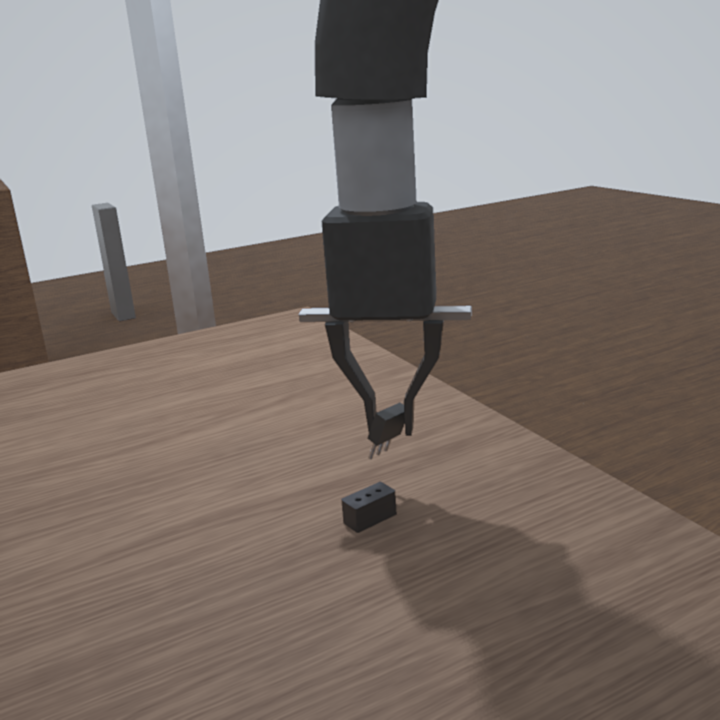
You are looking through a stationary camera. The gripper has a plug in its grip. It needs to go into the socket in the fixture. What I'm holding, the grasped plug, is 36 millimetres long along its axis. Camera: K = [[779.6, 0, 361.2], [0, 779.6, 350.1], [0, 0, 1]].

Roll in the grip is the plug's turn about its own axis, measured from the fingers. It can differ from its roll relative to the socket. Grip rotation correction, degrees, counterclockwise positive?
+33.3°
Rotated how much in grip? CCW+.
-33.3°
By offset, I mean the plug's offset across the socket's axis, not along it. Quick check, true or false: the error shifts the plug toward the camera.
False
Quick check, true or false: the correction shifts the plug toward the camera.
True
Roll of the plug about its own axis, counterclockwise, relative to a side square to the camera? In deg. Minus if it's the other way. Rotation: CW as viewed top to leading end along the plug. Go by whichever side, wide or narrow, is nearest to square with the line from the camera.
-29.2
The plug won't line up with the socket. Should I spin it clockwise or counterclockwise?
Spin it 12.0° clockwise.
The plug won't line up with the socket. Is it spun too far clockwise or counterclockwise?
It's spun 12.0° too far counterclockwise.
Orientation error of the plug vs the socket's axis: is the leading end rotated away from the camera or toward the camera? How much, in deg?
away, 10.8°
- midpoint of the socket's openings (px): [368, 494]
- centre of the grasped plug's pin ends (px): [377, 454]
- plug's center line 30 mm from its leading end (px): [390, 418]
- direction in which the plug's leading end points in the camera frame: [-0.26, 0.83, 0.49]
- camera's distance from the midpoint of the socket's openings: 50.3 cm
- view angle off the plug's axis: 53.8°
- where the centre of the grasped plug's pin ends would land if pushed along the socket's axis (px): [379, 469]
